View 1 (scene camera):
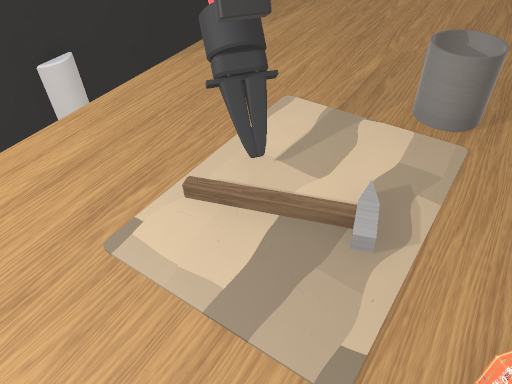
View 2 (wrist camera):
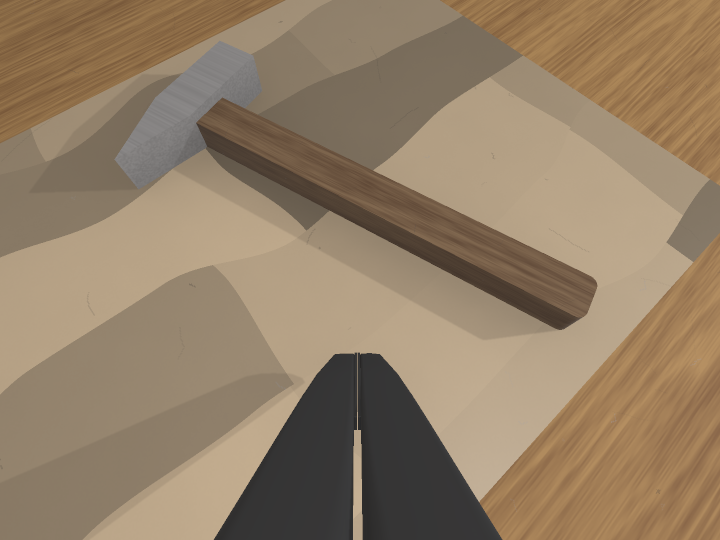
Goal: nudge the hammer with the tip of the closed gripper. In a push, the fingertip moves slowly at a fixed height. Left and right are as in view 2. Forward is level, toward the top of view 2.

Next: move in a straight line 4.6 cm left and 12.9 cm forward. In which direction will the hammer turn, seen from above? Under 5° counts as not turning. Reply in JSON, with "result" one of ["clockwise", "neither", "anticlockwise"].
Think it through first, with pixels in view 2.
The push goes from (357, 357) to (266, 99).
In view 2, it goes mostly up.
The center of mass is at (220, 117). Projected to the push's height, it's at (218, 112).
The push's line passes right of the center of mass.
Pushing up, right of the center of mass, turns it counterclockwise.
Answer: {"result": "anticlockwise"}
